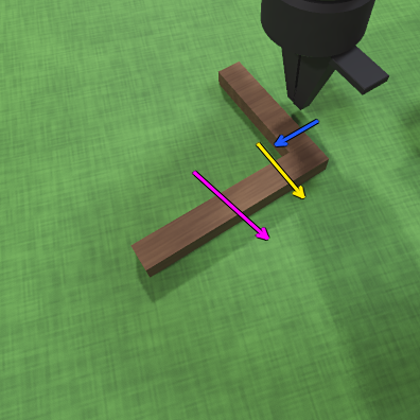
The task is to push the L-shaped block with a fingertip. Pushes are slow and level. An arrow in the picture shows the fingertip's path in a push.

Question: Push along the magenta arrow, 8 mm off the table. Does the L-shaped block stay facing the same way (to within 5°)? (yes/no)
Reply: no
